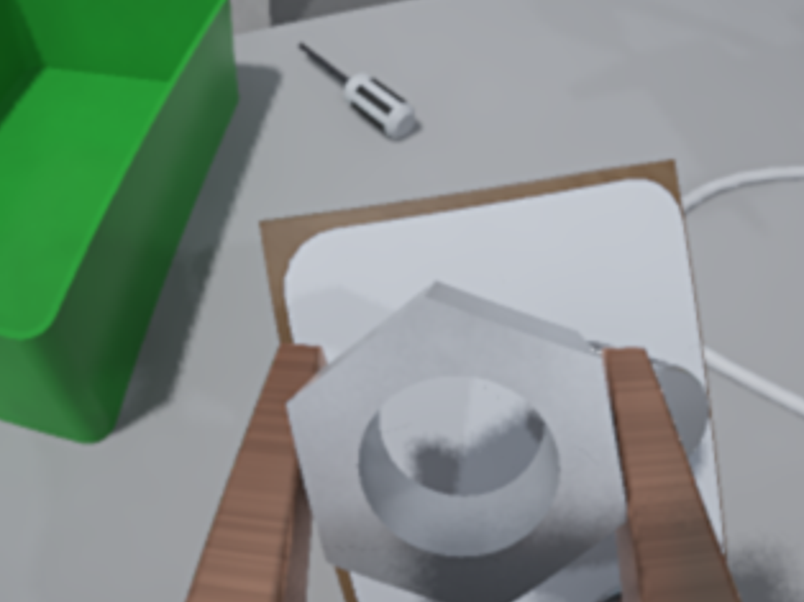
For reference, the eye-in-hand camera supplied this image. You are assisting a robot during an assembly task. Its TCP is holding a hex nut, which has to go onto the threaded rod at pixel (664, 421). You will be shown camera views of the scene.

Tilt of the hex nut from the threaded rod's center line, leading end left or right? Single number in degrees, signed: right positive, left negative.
18
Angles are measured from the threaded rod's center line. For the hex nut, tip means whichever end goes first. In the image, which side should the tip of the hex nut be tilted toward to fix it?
Left
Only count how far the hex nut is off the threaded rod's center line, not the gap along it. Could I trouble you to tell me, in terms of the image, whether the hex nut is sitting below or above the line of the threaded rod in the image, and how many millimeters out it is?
Above, 9 mm
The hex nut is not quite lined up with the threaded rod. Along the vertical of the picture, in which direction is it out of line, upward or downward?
Upward
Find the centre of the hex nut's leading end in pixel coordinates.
(462, 422)
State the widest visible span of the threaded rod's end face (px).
107 px
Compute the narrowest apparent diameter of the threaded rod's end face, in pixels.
86 px
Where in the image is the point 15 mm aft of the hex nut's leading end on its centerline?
(459, 464)
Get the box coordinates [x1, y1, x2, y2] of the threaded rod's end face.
[616, 370, 709, 472]
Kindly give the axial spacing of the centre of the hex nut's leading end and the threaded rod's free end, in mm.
15 mm
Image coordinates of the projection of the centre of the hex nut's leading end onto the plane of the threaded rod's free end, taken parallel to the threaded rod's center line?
(431, 393)
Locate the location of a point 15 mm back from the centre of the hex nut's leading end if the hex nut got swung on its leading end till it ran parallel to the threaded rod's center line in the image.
(503, 461)
